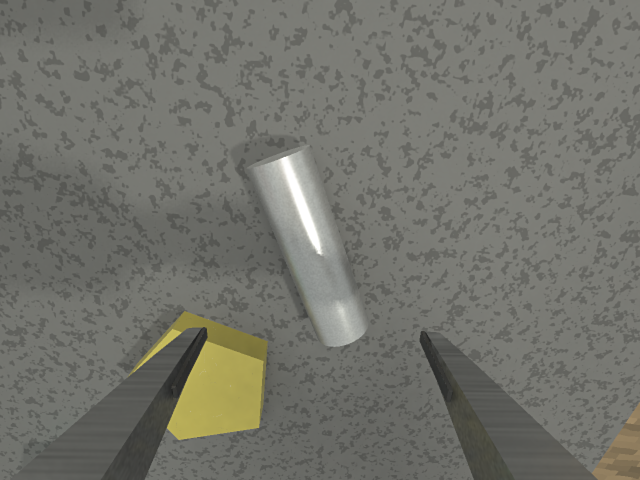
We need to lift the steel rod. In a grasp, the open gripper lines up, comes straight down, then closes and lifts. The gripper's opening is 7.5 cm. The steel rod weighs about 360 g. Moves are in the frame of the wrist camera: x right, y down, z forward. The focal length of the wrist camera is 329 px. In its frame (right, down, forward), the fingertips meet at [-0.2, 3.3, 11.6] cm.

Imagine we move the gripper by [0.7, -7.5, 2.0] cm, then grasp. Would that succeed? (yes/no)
no
